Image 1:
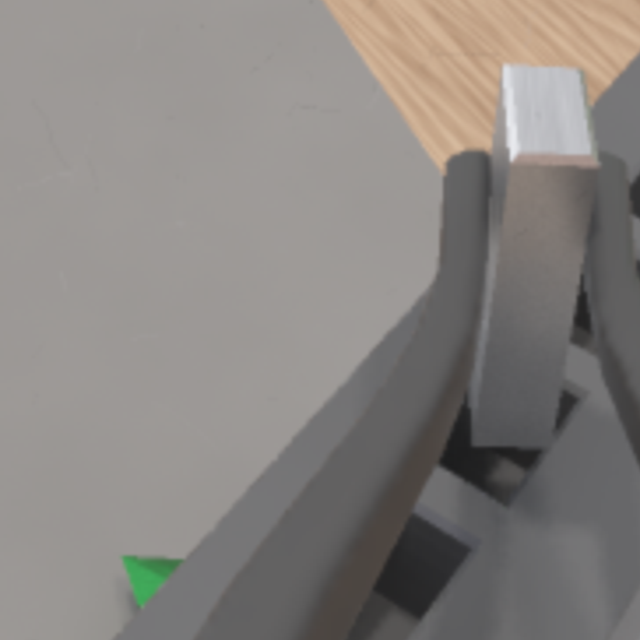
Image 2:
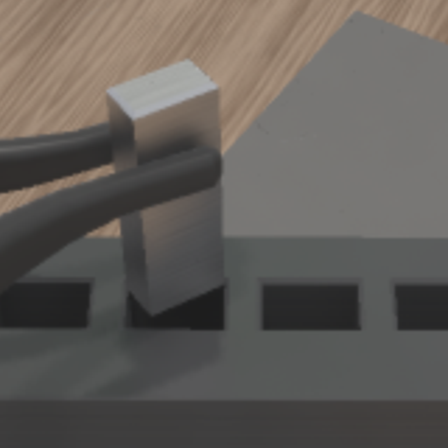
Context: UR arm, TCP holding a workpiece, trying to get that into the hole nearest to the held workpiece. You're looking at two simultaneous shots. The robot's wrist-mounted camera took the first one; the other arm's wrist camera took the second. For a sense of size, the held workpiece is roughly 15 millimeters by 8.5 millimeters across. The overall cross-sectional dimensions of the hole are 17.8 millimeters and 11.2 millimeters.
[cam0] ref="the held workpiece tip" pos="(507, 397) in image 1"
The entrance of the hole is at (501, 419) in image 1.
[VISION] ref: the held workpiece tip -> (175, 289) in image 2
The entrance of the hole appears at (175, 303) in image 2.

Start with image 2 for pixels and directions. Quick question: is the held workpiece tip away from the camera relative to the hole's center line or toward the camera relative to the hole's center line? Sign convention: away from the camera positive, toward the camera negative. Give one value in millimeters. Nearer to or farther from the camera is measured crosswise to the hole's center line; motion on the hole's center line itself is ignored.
0.0
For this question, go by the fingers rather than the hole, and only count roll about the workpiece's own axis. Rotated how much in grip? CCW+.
+3.7°
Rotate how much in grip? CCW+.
-3.7°
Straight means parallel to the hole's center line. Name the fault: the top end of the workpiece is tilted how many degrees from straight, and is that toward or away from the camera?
3.3 degrees away from the camera
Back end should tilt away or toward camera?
toward
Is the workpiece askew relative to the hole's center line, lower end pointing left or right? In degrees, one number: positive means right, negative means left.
-0.3
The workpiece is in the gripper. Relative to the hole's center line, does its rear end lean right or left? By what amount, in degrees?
right, 0.3°
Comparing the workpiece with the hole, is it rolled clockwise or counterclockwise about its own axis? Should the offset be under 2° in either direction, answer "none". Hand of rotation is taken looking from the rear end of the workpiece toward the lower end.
counterclockwise
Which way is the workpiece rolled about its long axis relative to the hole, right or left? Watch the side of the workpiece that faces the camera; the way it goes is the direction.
right
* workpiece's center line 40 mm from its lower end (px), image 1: (548, 115)
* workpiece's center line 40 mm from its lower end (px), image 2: (162, 89)
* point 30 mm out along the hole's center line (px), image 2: (165, 170)
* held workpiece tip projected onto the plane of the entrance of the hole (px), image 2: (176, 302)
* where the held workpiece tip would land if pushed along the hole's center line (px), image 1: (502, 417)
